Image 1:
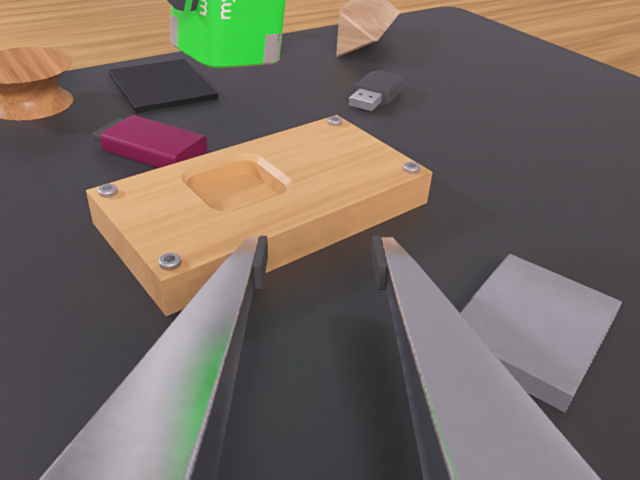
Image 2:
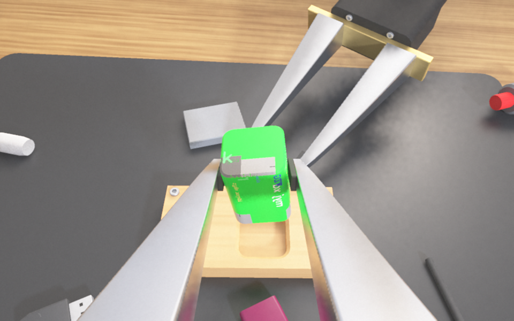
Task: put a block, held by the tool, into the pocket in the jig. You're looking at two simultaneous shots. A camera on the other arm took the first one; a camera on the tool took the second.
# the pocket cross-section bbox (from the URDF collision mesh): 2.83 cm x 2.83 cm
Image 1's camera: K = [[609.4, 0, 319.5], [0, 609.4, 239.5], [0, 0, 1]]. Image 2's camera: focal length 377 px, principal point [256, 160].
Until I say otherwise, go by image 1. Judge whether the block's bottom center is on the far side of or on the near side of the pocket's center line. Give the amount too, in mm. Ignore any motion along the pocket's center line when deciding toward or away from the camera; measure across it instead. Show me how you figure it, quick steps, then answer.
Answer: Image 1: bottom at [224, 52], pocket at [236, 179]
Image 2: bottom at [263, 199], pocket at [262, 233]
Let g be the gap along the axis, d the offset away from image 1's camera, and s the offset to the right in image 1
s ≈ -2.1 mm
In image 1 it looks 39.5 mm out along the axis: 0.85 g + 0.52 d = 39.5
In image 2 it looks 16.6 mm out along the axis: 0.47 g - 0.77 d + 0.42 s = 16.6
Solving: g = 43.9 mm, d = 4.1 mm
=> Far side, 4.1 mm

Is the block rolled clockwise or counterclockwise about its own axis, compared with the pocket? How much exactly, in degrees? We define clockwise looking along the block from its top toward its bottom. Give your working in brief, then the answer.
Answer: Across its bottom, its midline runs from [187, 55] to [258, 50]
Matched to the pocket, that would run from [187, 55] to [259, 50]
So it's rolled about 1° counterclockwise
=> Counterclockwise, 1 degree

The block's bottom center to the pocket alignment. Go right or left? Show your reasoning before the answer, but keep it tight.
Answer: Bottom at [224, 52], pocket at [236, 179]
Gap along the axis ≈ 43.7 mm
Pushed straight in, it lands at [230, 173]
Its miss has a component of 6.0 px left
Scale that way ≈ 2.86 px/mm
Offset = 6.0 / 2.86 = 2.1 mm
=> Right

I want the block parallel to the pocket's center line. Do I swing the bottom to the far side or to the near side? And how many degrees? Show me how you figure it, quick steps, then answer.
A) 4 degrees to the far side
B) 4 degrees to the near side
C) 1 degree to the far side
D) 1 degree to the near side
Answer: If it were straight, the block would be seen about 70° from end-on
It's seen about 74° from end-on
Its top leans 74 - 70 = 4° to the far side, so its bottom points to the near side
=> A

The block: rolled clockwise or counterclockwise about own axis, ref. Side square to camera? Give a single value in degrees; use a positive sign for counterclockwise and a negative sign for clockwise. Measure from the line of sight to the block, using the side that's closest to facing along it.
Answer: 32

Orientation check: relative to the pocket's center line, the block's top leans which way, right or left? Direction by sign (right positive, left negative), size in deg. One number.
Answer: 6

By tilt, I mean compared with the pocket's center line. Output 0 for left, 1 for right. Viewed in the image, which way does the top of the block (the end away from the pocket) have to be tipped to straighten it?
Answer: 0
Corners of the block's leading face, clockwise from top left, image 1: [168, 42], [237, 39], [281, 63], [209, 69]
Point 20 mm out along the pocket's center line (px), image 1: [234, 128]
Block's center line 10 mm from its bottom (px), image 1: [226, 20]
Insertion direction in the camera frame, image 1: [-0.05, 0.80, 0.60]
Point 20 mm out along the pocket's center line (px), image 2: [263, 216]
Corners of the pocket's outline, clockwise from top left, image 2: [240, 212], [285, 213], [287, 255], [238, 255]
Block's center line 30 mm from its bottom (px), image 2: [255, 162]
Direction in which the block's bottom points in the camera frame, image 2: [0.13, 0.63, 0.77]
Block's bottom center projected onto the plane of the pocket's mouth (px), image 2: [262, 240]

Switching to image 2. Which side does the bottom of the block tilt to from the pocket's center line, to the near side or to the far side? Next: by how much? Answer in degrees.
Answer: 0 degrees

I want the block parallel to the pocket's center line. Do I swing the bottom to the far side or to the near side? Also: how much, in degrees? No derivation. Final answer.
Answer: 0 degrees

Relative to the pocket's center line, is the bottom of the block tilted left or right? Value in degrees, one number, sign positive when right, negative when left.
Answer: 7
